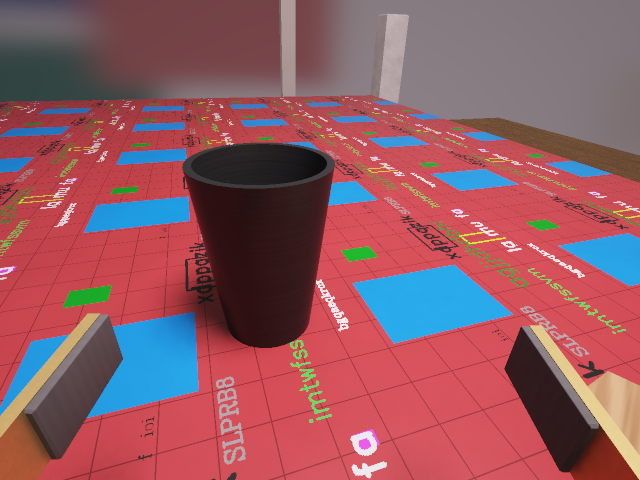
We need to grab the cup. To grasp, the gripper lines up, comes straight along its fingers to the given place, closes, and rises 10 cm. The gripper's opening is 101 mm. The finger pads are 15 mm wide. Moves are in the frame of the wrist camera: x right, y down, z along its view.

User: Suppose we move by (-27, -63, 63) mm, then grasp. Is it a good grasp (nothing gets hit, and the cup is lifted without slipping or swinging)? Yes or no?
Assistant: Yes

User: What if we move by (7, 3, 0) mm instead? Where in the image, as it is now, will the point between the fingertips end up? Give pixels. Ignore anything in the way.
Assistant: (340, 355)

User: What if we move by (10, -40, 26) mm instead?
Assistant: (347, 198)

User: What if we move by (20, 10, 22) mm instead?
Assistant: (380, 353)
